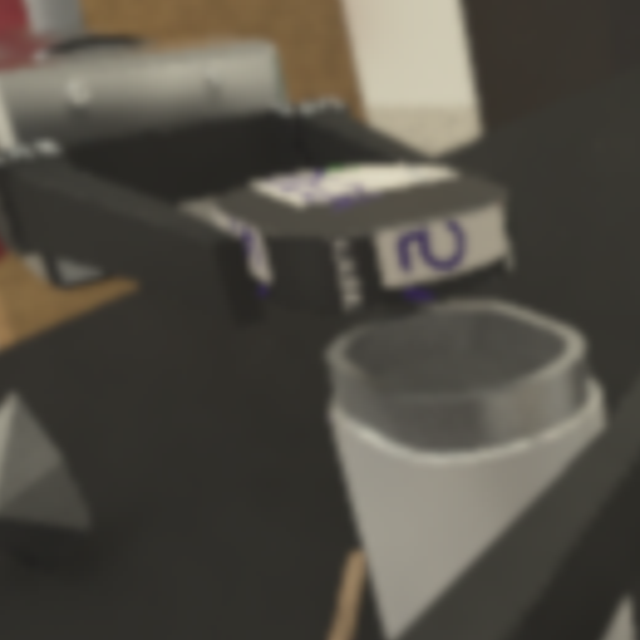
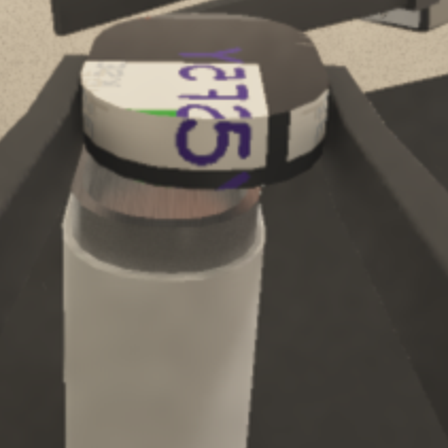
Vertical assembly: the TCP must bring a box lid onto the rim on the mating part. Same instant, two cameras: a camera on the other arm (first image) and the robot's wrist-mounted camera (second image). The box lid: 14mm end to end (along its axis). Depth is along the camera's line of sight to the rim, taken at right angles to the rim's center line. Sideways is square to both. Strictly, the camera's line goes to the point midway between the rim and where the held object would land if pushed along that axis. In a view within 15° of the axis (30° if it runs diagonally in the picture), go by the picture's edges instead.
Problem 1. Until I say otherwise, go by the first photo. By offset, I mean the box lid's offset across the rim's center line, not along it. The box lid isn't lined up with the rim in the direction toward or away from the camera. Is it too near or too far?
Too far
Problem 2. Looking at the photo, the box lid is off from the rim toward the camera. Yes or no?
No
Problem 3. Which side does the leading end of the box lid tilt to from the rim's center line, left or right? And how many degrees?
Left, 1°
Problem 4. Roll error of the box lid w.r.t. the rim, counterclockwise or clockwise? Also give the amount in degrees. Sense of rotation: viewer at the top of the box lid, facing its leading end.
Clockwise, 1°
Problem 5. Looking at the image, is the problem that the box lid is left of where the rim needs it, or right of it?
It's left of it.
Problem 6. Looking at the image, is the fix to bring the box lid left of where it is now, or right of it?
The fix is to bring it right.
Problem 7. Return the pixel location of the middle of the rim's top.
(454, 346)
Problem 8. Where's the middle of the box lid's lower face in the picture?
(374, 264)
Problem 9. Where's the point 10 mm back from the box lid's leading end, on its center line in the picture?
(364, 215)
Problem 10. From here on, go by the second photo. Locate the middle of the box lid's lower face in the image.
(202, 118)
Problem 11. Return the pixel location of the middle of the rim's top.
(165, 162)
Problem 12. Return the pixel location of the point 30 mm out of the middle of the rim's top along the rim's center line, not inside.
(170, 38)
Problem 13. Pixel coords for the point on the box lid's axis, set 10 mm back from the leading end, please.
(203, 73)
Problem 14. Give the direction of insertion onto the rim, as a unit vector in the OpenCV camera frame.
[-0.03, 0.93, 0.36]
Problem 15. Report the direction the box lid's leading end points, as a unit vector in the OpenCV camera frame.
[0.00, 0.93, 0.36]
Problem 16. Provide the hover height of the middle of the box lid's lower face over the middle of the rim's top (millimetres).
17 mm
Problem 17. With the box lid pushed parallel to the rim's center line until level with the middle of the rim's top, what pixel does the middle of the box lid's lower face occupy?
(198, 191)
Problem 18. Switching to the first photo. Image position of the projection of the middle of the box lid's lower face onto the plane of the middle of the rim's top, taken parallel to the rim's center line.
(391, 342)
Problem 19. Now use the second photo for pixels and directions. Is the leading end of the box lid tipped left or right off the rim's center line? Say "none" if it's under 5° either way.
none
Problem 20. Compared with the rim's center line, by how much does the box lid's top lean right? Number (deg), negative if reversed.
-1
